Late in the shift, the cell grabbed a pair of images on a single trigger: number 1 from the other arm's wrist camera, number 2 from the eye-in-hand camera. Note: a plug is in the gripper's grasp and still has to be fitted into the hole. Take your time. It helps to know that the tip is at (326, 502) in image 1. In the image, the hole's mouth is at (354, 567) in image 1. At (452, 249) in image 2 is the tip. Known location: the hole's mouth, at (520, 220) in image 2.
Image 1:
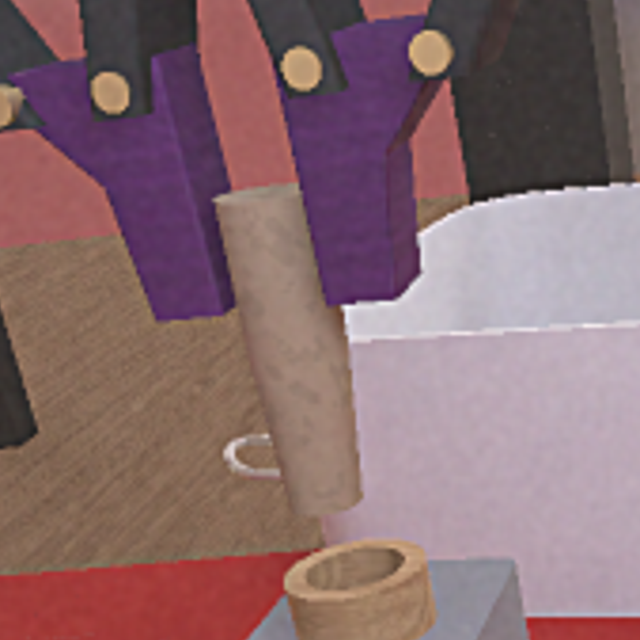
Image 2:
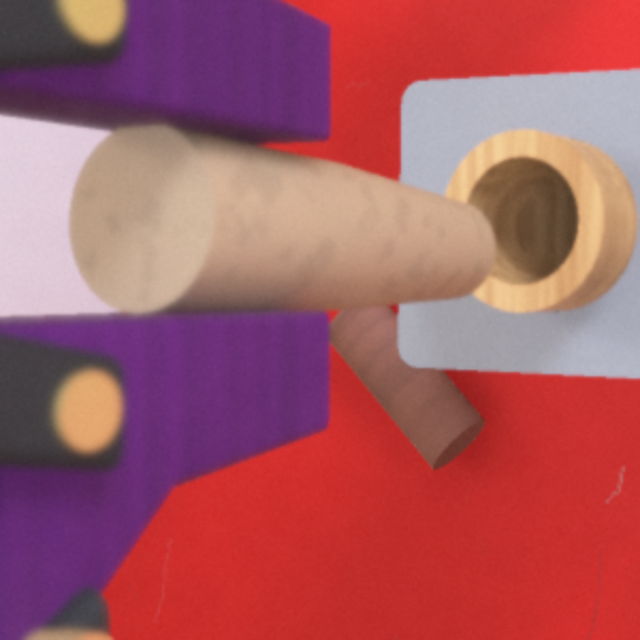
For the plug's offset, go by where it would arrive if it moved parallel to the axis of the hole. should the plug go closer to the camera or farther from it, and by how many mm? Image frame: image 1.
closer to the camera, 4 mm
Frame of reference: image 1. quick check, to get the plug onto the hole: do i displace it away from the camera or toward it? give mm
toward the camera, 4 mm
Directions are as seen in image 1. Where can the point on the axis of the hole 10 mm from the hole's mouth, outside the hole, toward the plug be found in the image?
(339, 499)
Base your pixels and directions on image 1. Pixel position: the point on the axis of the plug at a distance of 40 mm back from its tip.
(271, 203)
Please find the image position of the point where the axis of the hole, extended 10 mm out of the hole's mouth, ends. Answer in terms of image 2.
(472, 216)
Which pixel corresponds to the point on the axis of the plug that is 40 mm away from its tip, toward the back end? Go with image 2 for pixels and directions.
(152, 218)
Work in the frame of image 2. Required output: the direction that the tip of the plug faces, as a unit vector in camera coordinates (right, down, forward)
[0.41, 0.04, 0.91]
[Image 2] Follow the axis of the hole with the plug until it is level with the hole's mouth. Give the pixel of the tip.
(494, 251)
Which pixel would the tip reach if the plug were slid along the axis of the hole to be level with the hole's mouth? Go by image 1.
(339, 559)
